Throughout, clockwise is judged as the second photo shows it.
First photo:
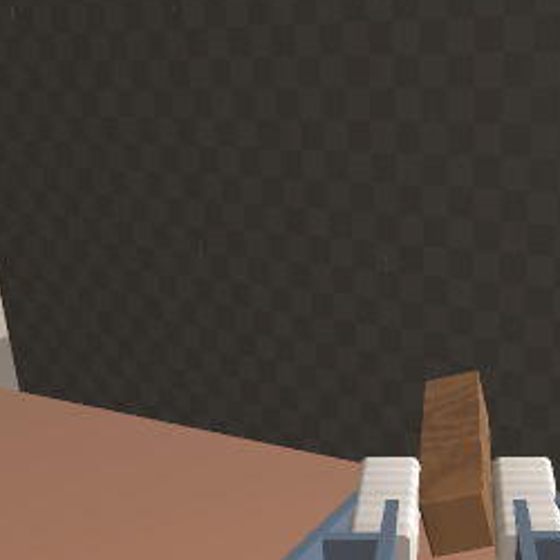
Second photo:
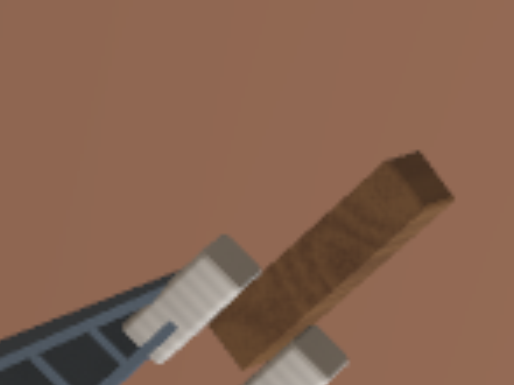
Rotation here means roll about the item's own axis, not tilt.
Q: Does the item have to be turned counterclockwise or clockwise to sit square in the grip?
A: Counterclockwise
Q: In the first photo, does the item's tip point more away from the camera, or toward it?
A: Away
